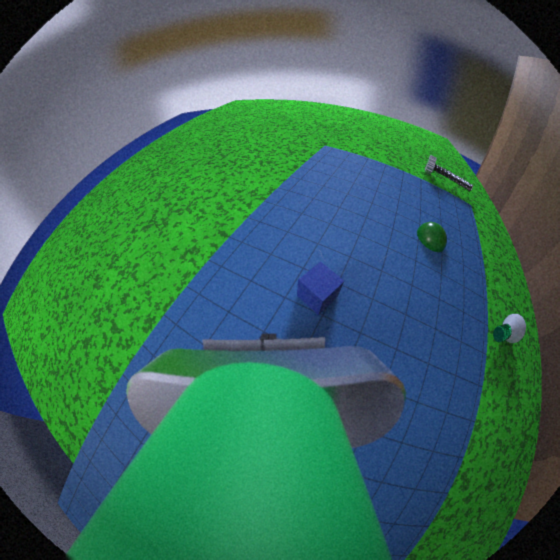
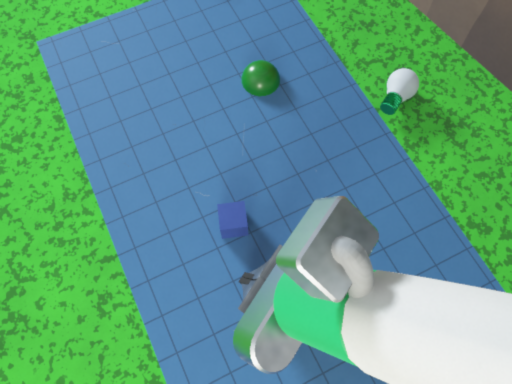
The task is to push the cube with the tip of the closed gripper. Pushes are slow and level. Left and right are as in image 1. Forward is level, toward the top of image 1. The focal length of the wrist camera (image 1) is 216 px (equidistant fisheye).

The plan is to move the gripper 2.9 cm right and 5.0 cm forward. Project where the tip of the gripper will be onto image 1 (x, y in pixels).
(306, 283)

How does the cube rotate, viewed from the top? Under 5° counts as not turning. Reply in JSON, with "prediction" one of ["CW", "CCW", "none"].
{"prediction": "CW"}
